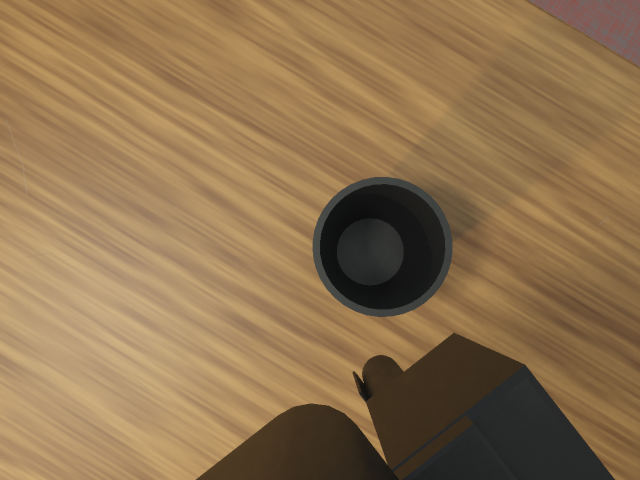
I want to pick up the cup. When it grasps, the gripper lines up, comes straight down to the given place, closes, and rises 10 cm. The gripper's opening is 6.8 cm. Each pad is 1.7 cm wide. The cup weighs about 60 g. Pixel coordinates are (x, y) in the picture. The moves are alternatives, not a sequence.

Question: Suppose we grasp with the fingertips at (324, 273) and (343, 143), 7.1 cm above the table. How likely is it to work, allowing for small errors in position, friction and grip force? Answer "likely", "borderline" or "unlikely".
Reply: unlikely

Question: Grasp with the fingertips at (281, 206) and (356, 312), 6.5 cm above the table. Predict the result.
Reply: A finger hits the cup on the way in.
